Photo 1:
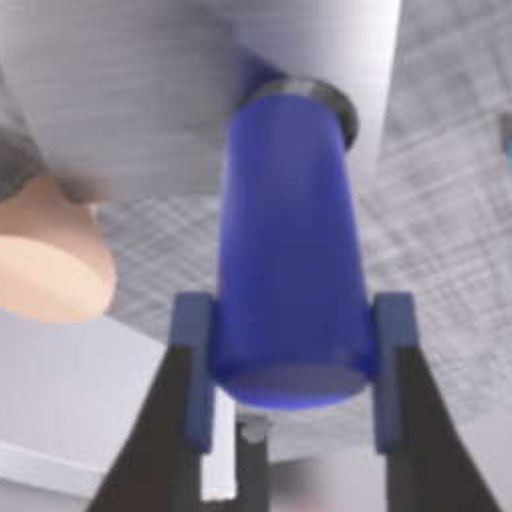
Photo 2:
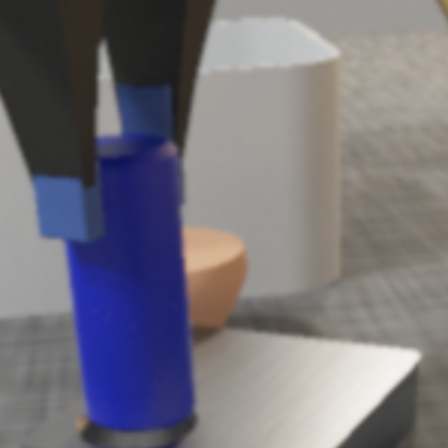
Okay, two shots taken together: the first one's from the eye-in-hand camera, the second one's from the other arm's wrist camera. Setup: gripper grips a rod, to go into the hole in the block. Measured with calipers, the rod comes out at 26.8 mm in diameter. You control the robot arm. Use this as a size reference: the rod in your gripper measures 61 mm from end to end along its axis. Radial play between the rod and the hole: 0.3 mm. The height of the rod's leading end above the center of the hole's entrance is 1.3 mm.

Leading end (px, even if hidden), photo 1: (283, 134)
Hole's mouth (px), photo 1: (296, 129)
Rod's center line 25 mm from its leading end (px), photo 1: (287, 215)
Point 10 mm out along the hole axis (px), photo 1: (298, 158)
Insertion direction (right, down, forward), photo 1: [-0.05, -0.81, 0.59]
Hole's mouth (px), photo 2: (136, 423)
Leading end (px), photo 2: (142, 413)
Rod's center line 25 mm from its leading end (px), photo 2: (131, 311)
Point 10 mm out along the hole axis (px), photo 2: (132, 383)
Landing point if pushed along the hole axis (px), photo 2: (142, 418)
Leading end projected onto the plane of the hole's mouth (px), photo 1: (283, 131)
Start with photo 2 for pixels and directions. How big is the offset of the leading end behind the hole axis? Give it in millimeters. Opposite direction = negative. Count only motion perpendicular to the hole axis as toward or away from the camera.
2.7
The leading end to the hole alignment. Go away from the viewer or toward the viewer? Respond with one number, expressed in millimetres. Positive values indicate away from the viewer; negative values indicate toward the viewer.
-2.7
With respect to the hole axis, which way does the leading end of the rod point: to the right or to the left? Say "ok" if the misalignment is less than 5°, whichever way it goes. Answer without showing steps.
ok
